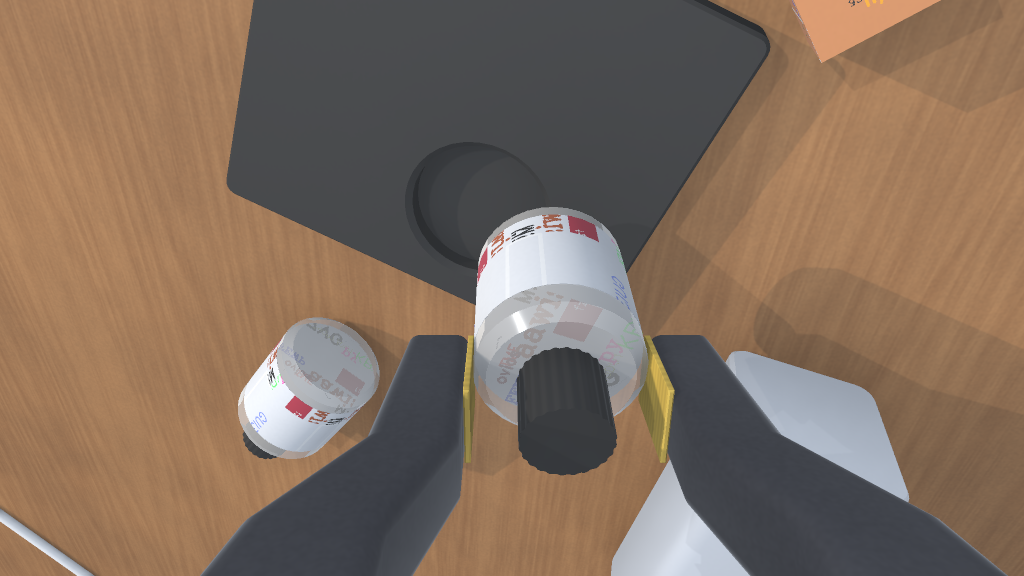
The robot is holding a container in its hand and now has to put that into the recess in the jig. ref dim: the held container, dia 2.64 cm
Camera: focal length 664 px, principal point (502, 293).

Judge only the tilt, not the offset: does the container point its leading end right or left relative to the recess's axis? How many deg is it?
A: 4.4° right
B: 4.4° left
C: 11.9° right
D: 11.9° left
D

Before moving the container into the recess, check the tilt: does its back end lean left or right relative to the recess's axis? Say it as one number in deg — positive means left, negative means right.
-11.9

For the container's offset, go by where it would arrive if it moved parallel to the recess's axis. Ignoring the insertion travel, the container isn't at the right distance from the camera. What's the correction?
Move it farther from the camera.

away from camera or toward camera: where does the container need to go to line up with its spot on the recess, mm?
away from camera, 5.8 mm
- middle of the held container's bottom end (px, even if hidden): (549, 264)
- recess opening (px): (477, 214)
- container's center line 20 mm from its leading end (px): (556, 332)
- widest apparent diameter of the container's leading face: 120 px
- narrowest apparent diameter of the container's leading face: 99 px
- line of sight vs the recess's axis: 30.8°
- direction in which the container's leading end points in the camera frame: [0.00, -0.59, 0.81]
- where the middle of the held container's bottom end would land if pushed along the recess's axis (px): (561, 222)
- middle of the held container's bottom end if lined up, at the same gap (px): (456, 254)
